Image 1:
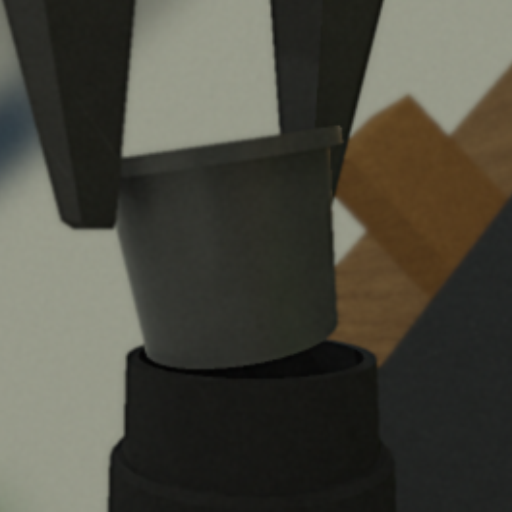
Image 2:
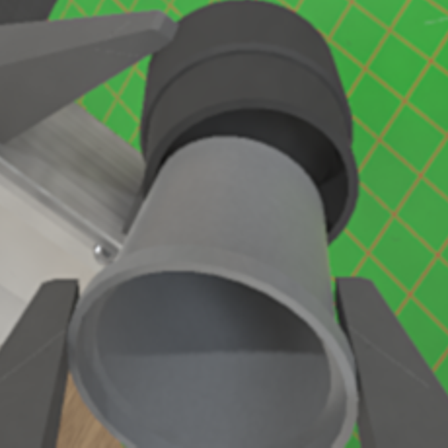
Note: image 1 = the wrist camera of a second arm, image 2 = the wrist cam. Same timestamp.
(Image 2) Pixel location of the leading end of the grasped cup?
[237, 209]
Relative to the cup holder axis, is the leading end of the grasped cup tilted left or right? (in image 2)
right
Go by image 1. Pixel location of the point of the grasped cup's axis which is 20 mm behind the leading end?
[216, 161]
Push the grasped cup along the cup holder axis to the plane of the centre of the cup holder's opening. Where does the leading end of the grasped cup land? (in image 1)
[241, 356]
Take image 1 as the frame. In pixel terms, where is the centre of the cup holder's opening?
[250, 353]
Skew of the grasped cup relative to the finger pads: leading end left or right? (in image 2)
right
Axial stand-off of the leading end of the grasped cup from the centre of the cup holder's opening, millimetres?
2.5 mm
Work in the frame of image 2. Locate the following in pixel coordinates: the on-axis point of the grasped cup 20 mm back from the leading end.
[209, 359]
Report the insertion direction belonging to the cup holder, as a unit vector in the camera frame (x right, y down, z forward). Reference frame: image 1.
[0.00, 0.98, -0.18]
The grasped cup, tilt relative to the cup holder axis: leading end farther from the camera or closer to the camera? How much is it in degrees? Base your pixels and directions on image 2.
farther, 1 degree
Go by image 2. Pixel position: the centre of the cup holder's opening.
[251, 190]
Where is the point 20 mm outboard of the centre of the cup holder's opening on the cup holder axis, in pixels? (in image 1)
[250, 182]
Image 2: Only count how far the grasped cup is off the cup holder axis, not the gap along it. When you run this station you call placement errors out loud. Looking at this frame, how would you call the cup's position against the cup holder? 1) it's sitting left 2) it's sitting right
1
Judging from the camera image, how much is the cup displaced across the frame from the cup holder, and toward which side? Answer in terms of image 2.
2.0 mm toward the left
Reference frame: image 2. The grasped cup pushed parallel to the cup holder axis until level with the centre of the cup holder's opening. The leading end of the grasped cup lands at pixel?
[236, 194]
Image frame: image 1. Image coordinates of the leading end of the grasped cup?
[241, 333]
